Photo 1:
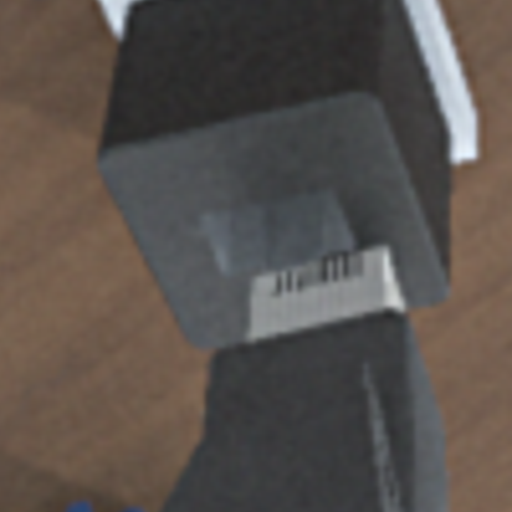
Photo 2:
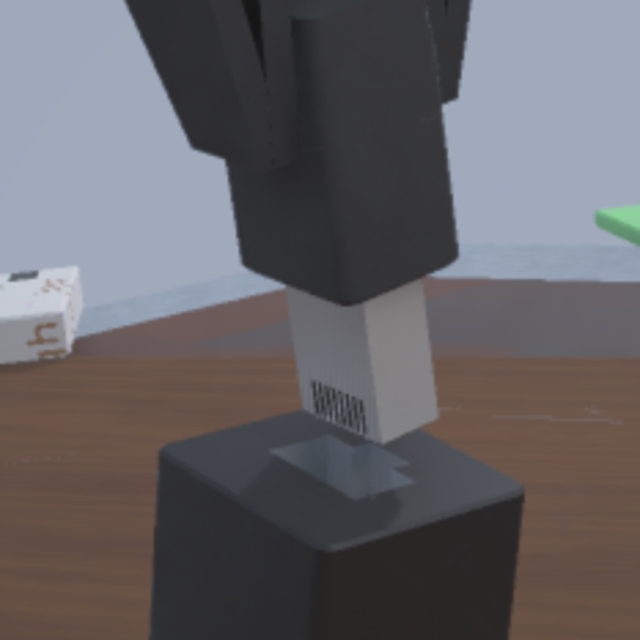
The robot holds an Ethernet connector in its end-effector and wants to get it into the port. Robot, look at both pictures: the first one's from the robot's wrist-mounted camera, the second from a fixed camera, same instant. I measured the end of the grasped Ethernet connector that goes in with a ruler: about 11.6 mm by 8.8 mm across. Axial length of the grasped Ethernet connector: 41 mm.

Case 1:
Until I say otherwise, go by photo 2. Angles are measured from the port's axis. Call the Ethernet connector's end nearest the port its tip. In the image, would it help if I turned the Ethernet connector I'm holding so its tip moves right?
No
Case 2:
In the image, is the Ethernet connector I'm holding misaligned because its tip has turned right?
Yes
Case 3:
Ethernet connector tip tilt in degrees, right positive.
11.3
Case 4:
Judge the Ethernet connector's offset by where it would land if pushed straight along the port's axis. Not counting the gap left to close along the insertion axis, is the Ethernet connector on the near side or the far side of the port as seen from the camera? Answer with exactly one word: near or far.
far
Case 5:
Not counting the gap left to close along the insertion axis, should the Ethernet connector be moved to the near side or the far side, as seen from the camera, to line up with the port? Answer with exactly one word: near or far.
near
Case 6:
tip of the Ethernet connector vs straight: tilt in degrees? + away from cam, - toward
+2.5°
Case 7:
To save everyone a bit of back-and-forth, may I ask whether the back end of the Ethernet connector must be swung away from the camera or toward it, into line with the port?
Away
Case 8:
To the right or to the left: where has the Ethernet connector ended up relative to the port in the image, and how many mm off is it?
To the right, 2.2 mm
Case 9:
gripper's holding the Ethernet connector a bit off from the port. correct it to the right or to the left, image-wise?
to the left
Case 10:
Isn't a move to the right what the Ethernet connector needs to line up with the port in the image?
No
